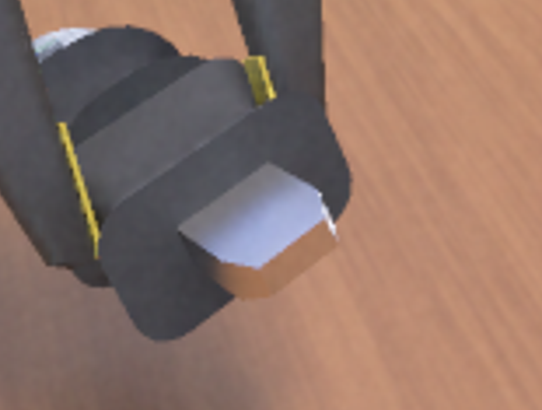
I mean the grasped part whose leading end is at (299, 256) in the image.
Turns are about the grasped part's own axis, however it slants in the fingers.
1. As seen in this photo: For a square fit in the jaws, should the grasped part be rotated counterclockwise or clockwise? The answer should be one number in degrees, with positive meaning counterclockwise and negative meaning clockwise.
-16

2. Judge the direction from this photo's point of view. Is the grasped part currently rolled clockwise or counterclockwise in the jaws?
counterclockwise
